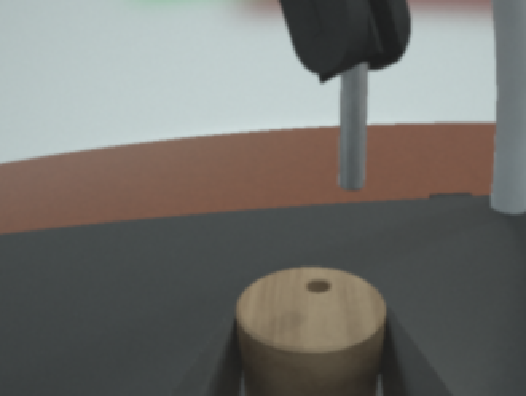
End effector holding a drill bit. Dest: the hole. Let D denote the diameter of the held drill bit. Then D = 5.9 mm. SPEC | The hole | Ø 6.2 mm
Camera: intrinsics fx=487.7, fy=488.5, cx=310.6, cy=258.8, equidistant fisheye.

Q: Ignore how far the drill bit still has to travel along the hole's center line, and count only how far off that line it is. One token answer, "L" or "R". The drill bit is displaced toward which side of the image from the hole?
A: R
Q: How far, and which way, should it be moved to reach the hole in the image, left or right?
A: 7.3 mm left
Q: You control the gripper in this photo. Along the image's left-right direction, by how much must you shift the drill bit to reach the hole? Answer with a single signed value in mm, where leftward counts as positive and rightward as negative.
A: +7.3 mm
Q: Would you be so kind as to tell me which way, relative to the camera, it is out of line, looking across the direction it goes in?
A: Toward the camera
